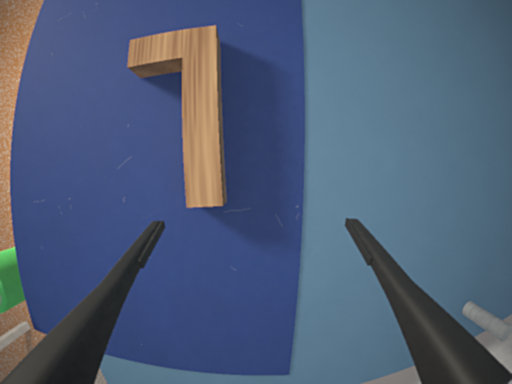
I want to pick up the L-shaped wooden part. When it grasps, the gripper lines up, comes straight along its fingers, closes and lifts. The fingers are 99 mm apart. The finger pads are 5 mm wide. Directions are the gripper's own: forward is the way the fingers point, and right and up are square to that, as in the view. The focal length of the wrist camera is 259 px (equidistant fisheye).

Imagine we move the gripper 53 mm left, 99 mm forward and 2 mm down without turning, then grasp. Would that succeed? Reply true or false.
true
